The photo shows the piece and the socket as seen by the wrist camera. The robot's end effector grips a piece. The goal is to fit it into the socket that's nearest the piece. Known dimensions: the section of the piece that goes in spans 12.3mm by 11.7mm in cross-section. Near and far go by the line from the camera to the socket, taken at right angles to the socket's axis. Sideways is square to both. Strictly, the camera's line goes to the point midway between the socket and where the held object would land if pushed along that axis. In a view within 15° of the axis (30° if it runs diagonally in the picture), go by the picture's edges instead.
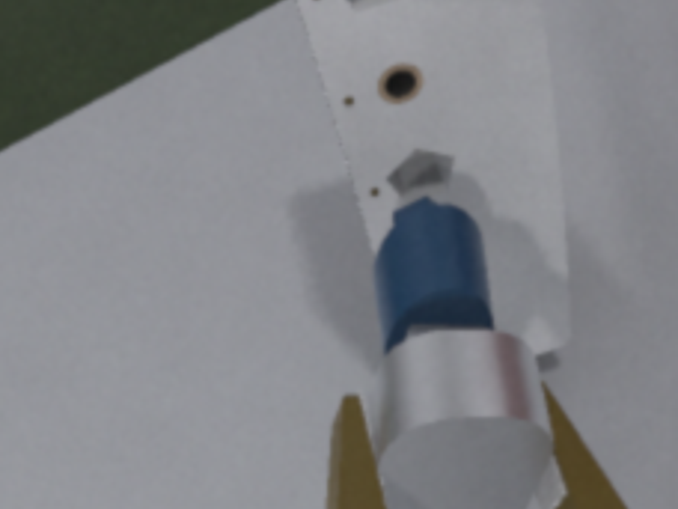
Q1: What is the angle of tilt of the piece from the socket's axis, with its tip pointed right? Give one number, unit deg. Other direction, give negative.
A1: 7

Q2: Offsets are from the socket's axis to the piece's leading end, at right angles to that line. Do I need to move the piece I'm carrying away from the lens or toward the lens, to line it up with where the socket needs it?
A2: I need to move it toward the lens.

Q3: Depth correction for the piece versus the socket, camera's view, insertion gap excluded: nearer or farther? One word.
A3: nearer

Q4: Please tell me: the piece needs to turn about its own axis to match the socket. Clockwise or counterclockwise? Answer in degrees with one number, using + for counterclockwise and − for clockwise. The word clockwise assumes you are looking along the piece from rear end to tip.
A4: 19

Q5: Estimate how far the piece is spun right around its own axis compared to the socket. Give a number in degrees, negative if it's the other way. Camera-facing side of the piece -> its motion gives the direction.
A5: 19

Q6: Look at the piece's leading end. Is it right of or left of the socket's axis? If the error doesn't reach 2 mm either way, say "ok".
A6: Left

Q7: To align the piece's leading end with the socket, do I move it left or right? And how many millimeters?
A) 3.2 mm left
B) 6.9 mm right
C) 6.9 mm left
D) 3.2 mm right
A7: D

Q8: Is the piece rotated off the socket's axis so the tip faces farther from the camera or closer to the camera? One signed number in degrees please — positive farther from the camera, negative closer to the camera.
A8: 5

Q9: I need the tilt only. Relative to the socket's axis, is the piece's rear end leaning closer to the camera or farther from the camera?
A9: Closer

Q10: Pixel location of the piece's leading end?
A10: (421, 220)

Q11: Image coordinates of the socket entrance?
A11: (422, 176)

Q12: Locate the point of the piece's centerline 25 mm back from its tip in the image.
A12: (435, 313)

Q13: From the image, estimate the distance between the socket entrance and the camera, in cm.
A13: 18.5 cm

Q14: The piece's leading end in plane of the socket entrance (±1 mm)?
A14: No

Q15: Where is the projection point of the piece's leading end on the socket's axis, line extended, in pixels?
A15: (433, 206)

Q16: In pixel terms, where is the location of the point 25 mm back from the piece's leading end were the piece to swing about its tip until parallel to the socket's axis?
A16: (455, 315)

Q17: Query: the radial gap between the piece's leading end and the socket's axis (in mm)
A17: 3.9
